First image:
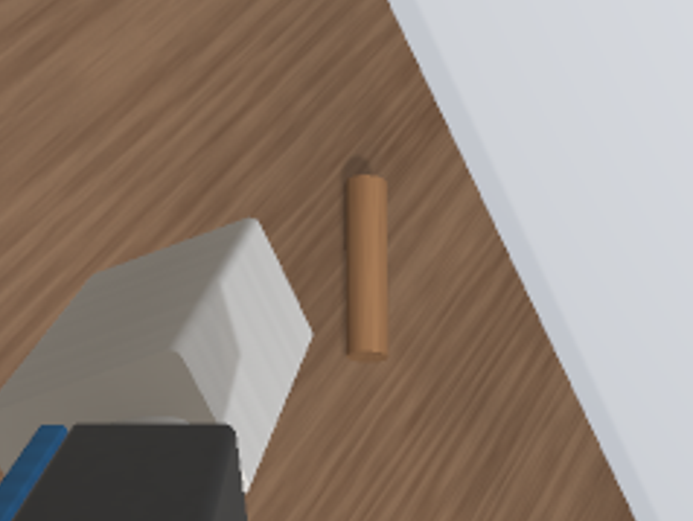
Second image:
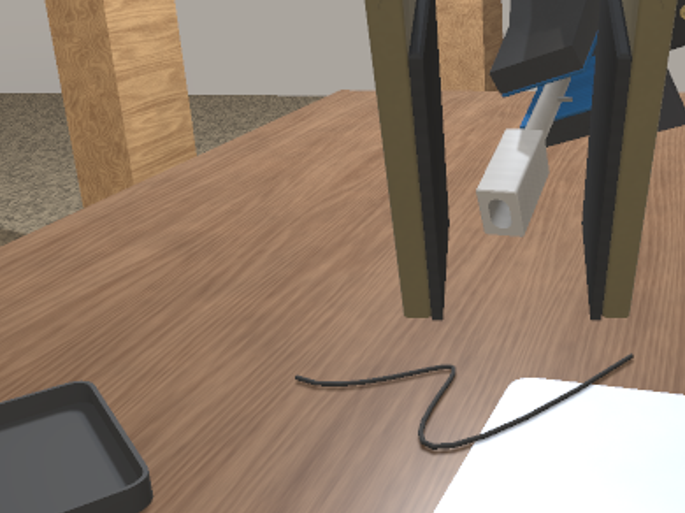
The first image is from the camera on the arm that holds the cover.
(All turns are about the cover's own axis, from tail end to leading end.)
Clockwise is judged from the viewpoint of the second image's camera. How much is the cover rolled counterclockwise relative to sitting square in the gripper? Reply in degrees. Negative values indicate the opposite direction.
-20
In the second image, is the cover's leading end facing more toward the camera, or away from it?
Toward
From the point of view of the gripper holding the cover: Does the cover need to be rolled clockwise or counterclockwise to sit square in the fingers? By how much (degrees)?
20° clockwise
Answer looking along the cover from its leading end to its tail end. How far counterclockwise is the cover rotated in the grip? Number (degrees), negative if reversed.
-20
